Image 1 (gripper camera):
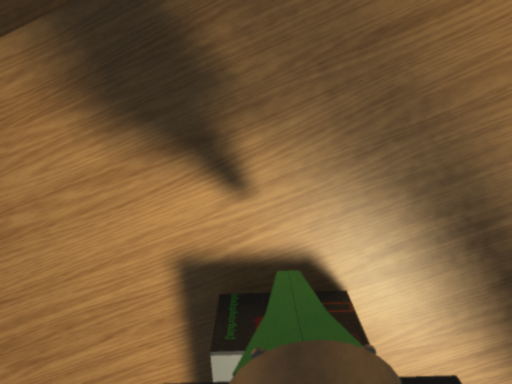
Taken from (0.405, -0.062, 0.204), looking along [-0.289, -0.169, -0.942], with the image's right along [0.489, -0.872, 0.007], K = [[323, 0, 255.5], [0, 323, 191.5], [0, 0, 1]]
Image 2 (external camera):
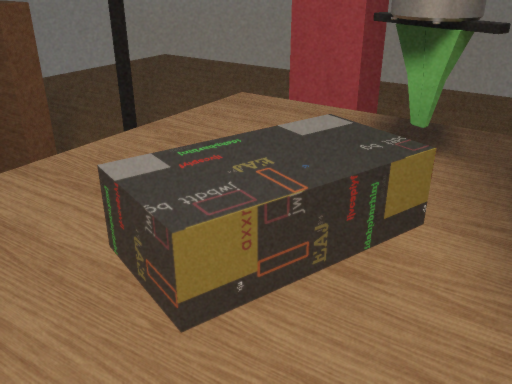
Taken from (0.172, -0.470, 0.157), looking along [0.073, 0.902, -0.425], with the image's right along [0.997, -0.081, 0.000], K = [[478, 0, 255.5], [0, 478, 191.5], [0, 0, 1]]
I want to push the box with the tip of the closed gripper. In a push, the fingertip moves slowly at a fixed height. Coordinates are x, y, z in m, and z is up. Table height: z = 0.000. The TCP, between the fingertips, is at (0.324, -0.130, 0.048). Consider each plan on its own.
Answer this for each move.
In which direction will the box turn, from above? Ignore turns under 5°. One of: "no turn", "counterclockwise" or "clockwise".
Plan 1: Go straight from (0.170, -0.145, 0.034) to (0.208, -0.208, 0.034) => no turn
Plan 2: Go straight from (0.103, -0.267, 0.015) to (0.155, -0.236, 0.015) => no turn
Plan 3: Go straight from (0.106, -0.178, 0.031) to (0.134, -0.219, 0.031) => counterclockwise
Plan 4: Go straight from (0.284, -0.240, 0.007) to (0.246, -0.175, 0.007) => counterclockwise
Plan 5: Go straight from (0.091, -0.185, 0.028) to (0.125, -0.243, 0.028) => counterclockwise
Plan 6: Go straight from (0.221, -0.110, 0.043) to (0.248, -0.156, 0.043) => clockwise
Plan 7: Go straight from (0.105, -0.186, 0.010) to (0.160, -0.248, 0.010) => counterclockwise
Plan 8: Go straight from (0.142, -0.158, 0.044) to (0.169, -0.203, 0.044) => counterclockwise
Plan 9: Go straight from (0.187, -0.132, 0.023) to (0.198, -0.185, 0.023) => no turn
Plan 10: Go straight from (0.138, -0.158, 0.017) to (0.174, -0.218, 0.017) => counterclockwise
